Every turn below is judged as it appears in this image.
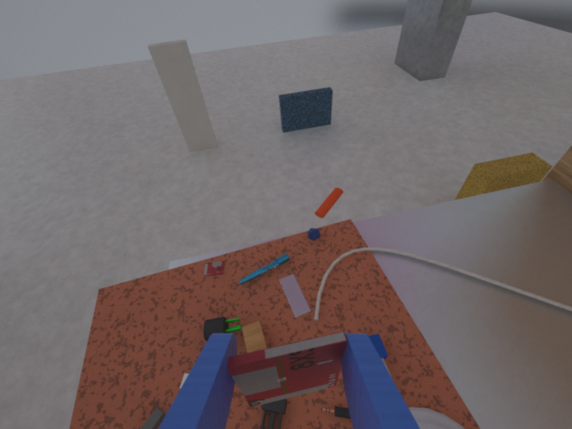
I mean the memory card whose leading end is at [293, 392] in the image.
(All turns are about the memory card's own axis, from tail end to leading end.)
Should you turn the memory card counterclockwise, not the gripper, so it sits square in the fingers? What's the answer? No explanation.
No
